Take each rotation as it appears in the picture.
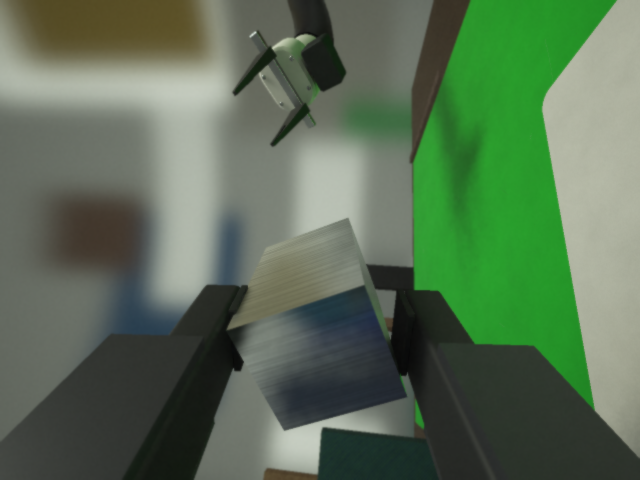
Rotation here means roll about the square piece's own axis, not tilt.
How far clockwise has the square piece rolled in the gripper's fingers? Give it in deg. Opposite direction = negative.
-22
